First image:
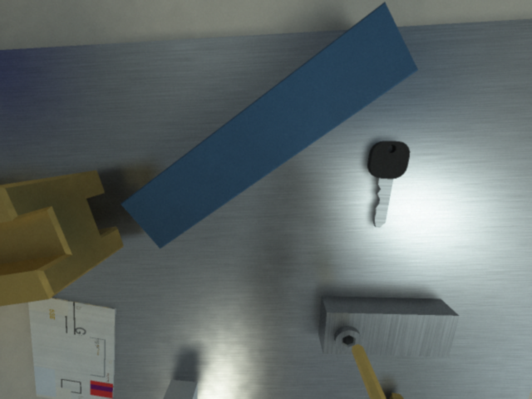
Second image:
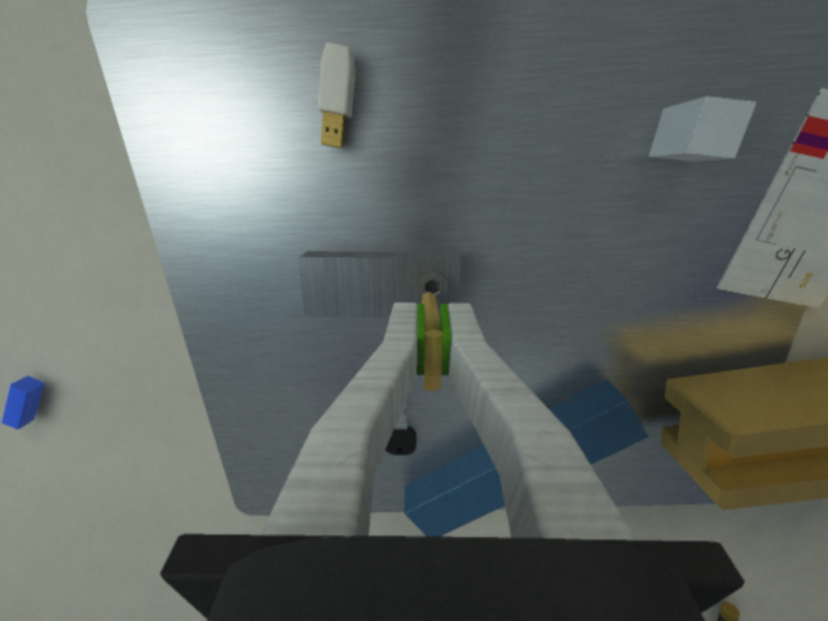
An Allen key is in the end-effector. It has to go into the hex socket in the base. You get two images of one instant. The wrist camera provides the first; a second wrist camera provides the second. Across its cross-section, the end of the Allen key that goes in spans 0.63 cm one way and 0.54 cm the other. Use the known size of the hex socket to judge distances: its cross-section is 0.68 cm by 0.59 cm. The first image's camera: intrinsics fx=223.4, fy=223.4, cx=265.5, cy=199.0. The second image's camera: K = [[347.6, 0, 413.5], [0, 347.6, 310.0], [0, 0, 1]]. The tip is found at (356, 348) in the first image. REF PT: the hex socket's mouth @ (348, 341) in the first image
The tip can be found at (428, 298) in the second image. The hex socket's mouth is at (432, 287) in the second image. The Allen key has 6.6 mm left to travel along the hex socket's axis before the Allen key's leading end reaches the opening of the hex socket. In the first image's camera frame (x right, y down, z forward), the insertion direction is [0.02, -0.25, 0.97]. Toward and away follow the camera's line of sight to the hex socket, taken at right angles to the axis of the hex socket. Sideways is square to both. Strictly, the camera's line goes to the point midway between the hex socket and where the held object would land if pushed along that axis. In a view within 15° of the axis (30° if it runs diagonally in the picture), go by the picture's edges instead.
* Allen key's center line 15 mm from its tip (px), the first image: (369, 377)
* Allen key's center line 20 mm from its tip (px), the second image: (430, 314)
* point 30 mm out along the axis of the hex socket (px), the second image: (435, 312)
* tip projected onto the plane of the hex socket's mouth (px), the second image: (428, 293)
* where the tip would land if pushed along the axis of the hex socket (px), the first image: (352, 337)
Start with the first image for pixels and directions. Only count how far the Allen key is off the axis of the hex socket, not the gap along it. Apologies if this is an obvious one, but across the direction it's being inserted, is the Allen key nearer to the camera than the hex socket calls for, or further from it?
nearer
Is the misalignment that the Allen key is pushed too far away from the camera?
No
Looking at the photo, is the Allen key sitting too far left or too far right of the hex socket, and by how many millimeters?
Too far right, 2.7 mm
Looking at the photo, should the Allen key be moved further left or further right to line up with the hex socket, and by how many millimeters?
Further left, 2.7 mm
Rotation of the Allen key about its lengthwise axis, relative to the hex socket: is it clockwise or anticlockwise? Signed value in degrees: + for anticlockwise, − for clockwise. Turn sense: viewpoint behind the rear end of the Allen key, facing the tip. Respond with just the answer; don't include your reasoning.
0
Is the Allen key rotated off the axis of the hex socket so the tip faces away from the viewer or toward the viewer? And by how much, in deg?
1° toward
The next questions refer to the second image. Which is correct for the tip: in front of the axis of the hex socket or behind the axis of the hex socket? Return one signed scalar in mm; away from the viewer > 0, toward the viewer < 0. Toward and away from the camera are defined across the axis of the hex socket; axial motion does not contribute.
2.3
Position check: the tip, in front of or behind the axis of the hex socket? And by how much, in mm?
2.3 mm behind
